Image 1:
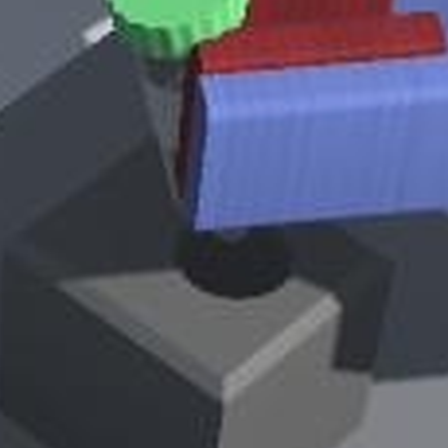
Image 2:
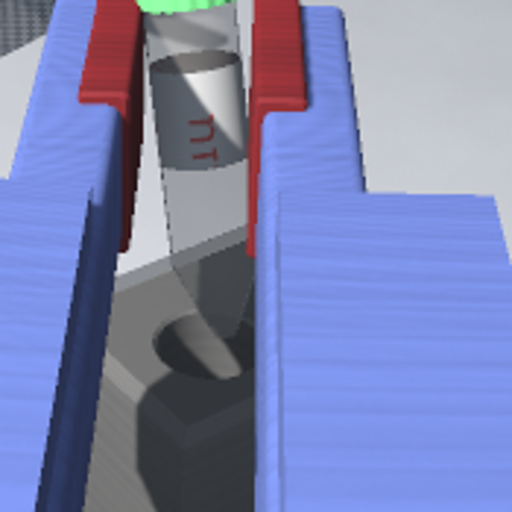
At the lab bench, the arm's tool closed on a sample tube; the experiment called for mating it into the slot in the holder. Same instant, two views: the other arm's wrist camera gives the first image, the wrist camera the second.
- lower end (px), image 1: (233, 231)
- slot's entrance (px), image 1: (234, 252)
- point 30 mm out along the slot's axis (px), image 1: (258, 75)
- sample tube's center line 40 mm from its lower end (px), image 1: (188, 40)
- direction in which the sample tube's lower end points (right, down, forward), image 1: [0.25, 0.46, 0.85]
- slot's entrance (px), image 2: (209, 342)
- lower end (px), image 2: (224, 333)
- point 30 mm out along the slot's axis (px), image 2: (218, 157)
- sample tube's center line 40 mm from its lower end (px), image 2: (193, 50)
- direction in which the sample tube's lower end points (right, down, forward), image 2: [0.12, 0.98, 0.15]
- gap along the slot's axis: 2 mm
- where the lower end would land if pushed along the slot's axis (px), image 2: (224, 343)
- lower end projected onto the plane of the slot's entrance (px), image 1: (232, 241)

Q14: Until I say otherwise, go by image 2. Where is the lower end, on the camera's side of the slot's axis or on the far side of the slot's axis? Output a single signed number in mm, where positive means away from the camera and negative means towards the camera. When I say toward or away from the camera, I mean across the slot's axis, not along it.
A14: 0

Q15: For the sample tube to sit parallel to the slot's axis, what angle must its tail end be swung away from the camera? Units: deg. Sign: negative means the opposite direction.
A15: -14.6

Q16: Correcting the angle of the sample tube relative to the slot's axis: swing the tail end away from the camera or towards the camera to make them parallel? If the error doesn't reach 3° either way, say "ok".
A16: towards

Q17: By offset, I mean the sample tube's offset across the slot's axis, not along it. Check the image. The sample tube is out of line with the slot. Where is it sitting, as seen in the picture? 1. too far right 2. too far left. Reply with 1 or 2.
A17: 1

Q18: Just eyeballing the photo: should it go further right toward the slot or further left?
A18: It should go further left.

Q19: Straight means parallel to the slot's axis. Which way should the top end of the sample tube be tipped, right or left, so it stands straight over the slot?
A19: It should be tipped right.

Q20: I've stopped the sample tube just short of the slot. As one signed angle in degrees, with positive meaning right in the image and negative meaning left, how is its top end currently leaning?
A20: -8.3°

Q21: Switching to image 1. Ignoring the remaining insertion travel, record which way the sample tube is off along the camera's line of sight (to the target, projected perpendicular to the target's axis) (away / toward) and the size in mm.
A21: Away, 2 mm

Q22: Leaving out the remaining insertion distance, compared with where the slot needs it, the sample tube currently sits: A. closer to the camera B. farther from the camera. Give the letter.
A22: B
